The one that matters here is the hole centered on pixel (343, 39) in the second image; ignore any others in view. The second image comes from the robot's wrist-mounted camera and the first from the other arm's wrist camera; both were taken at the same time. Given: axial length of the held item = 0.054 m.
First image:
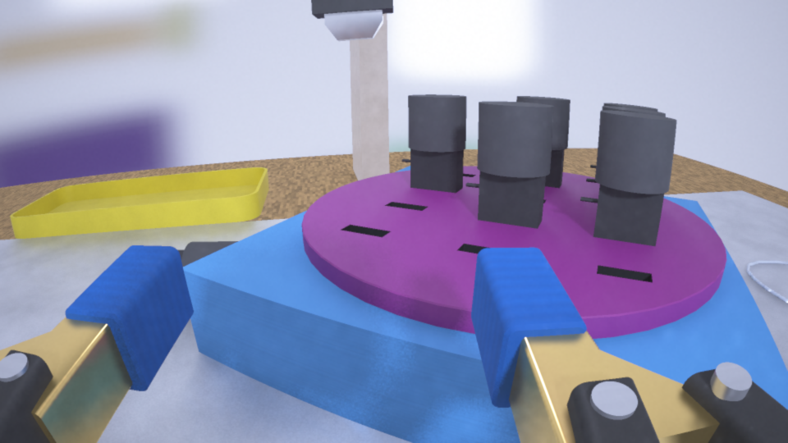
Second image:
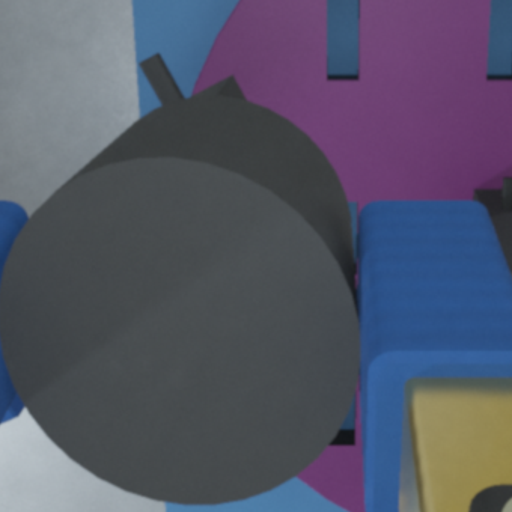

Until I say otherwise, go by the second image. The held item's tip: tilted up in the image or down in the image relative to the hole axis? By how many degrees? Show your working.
Tip at x=250, y=160
50 mm back along its center line: x=189, y=316
If it were straight, that would be at x=191, y=341
The difference has a component of 25.0 px up in the image
At about 11.42 px/mm, that's 25.0 / 11.42 = 2.2 mm
Its tail end leans asin(2.2 / 50) = 3° that way, so its tip points down in the image
Answer: 3° down
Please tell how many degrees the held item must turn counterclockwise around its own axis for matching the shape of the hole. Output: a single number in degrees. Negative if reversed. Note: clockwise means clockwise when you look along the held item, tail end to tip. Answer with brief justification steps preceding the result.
Across its tip, its midline runs from x=231, y=126 to x=268, y=193
Matched to the hole, that would run from x=249, y=121 to x=251, y=197
So it's rolled about 27° counterclockwise
Answer: -27
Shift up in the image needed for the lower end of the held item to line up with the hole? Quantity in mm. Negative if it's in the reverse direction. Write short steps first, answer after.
Tip at x=250, y=160, hole at x=343, y=39
Gap along the axis ≈ 67.3 mm
Pushed straight in, it lands at x=279, y=69
Its miss has a component of 30.7 px down in the image
Scale that way ≈ 4.64 px/mm
Offset = 30.7 / 4.64 = 6.6 mm
Answer: 6.6
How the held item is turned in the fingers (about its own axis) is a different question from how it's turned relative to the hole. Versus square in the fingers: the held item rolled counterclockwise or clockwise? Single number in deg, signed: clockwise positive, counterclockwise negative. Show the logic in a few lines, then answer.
Across its tip, its midline runs from x=231, y=126 to x=268, y=193
Square in the fingers, that would run from x=249, y=121 to x=251, y=197
So it's rolled about 27° counterclockwise
Answer: -27
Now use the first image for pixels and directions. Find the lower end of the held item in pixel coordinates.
x=355, y=39
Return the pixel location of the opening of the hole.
x=365, y=230
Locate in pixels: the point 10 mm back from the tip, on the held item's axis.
x=353, y=7
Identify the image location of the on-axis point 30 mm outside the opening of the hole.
x=362, y=149
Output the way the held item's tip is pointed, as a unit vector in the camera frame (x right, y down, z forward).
[0.05, 0.95, 0.30]
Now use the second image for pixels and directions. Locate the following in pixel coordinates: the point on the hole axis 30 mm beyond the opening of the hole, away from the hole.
x=345, y=64
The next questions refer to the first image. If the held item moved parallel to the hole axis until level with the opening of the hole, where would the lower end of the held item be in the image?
x=361, y=246
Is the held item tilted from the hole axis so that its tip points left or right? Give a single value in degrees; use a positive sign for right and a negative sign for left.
2
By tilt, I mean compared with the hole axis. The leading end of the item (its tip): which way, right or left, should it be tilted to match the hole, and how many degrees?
Left, 2°
